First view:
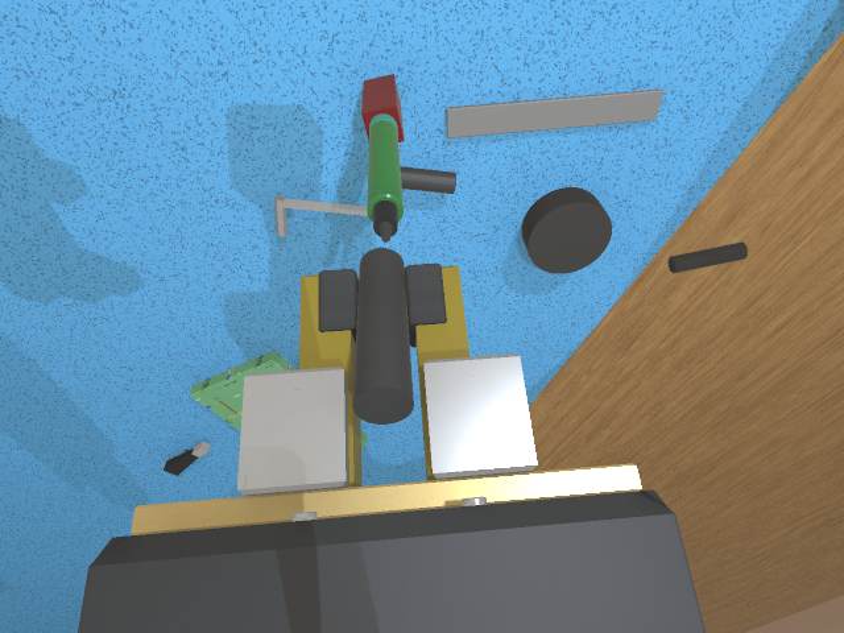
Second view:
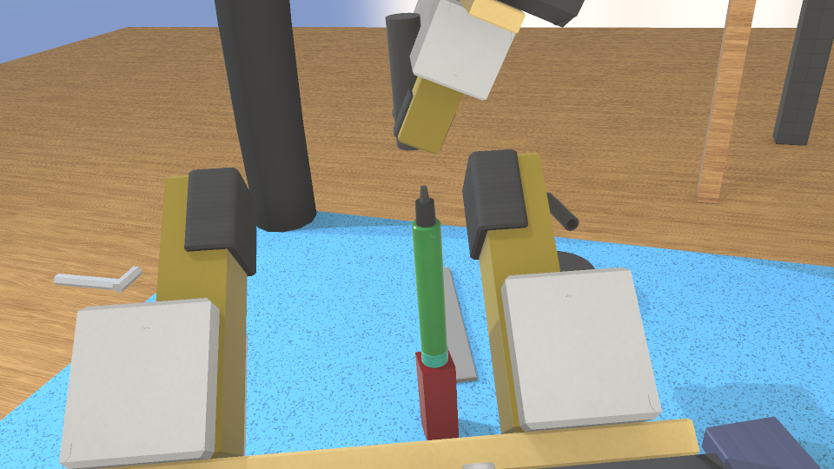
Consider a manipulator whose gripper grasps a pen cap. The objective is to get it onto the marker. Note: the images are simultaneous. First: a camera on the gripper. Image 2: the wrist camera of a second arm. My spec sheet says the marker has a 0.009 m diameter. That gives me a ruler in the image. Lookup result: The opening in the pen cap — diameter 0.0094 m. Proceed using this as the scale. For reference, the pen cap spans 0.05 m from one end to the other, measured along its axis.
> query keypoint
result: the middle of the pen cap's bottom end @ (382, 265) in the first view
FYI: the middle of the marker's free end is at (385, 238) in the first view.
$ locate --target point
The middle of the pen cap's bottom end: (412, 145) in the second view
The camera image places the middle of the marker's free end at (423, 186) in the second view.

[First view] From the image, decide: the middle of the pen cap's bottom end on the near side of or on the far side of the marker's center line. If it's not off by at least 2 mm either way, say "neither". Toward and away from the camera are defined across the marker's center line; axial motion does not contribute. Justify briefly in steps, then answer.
The first view: leading end at (382, 265), marker at (385, 238)
The second view: leading end at (412, 145), marker at (423, 186)
Let g be the gap along the axis, d the offset away from the first view's camera, and s the offset to the right in the first view
s ≈ -1.3 mm
In the first view it looks 7.6 mm out along the axis: 0.54 g + 0.84 d + 0.01 s = 7.6
In the second view it looks 17.0 mm out along the axis: 0.91 g - 0.01 d + 0.42 s = 17.0
Solving: g = 19.2 mm, d = -3.3 mm
Final answer: Near side
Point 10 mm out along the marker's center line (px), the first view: (386, 256)
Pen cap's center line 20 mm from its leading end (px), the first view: (382, 312)
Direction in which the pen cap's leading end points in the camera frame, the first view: [-0.08, -0.68, 0.73]
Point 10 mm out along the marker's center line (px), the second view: (422, 164)
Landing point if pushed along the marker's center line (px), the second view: (415, 188)
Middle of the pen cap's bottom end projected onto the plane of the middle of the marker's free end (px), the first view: (381, 229)
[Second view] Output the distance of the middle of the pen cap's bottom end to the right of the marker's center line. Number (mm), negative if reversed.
-3.4
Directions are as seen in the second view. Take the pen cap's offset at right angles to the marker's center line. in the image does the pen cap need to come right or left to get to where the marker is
right
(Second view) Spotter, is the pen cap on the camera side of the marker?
Yes
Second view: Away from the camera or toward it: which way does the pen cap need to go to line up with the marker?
away
